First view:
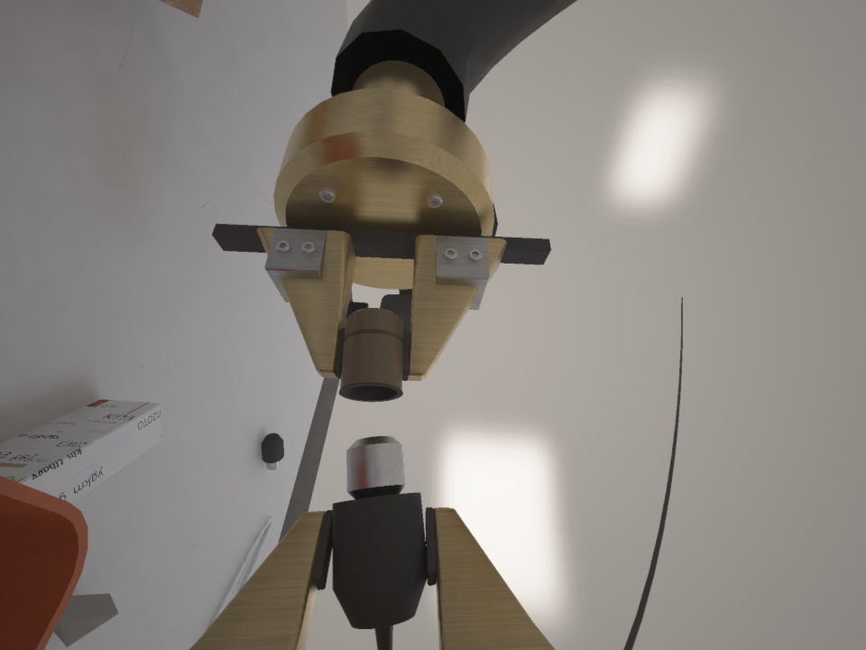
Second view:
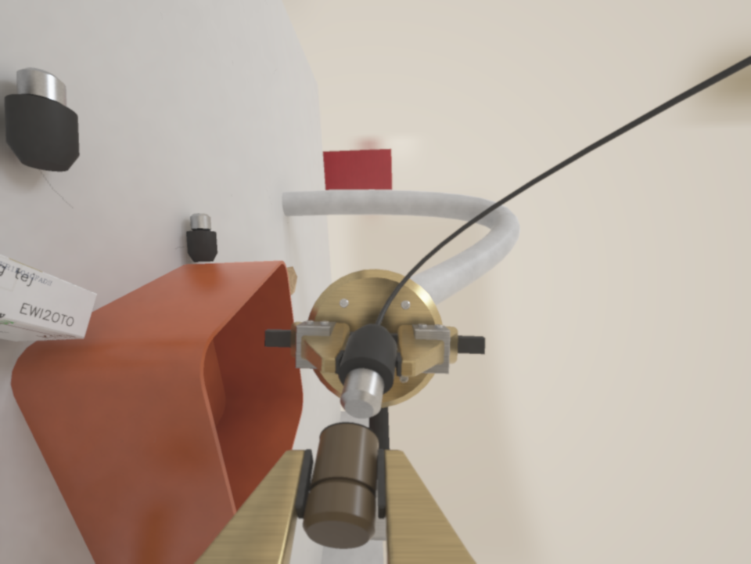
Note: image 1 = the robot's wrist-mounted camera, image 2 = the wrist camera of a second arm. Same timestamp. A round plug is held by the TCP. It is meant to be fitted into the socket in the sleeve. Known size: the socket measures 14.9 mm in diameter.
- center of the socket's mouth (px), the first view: (371, 393)
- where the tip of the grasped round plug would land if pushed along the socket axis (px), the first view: (376, 390)
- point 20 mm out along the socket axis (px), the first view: (367, 467)
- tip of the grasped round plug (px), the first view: (374, 440)
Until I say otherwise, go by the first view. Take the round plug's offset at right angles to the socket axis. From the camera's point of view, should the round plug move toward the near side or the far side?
Toward the far side.
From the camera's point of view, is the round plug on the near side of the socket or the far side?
The near side.
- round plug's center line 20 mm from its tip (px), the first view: (378, 525)
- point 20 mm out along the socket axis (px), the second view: (355, 387)
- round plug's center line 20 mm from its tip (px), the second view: (368, 366)
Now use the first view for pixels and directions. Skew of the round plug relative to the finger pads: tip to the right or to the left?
left
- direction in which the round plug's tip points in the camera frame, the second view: [-0.14, 0.52, -0.84]
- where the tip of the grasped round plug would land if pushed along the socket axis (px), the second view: (355, 447)
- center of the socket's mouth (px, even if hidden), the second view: (349, 440)
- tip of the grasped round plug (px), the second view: (359, 409)
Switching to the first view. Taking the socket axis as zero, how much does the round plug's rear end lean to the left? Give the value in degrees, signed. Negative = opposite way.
-5
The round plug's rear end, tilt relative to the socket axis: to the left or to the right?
right
